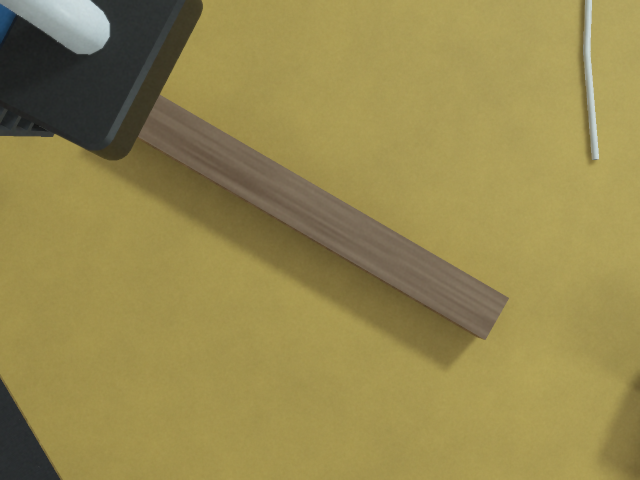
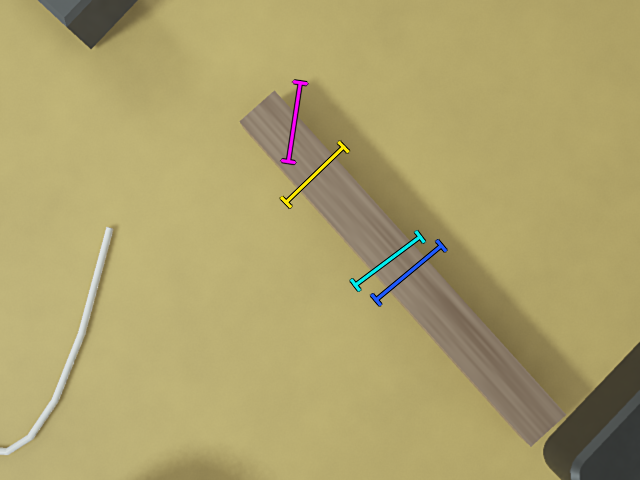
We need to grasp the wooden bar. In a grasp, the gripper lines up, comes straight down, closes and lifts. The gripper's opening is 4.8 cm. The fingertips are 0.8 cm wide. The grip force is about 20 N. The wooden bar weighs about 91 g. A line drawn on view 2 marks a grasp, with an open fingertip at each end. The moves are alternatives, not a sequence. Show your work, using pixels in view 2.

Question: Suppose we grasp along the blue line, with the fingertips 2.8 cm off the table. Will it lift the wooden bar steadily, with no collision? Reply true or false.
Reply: Open fingertips: (376, 299) and (441, 245)
Way in: clear.
Between the pads: nothing. They close 0.6 cm short of it.
Answer: false

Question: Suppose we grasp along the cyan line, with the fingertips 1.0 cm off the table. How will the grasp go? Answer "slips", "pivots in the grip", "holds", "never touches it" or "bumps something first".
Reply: Open fingertips: (355, 285) and (420, 236)
Way in: clear.
The fingers overlap it by 1.2 cm from their tips.
Width at the pads: 2.8 cm
Once gripped, the pads press on it about 5° from head-on.
Weight: about 91 g
Center of mass: (399, 266), 0.7 cm horizontally from the middle of where it's gripped
The pads can hold that.
Answer: holds

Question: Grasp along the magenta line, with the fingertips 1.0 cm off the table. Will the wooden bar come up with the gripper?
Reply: Open fingertips: (288, 161) and (300, 82)
Way in: a finger hits the wooden bar at (279, 164).
Answer: No
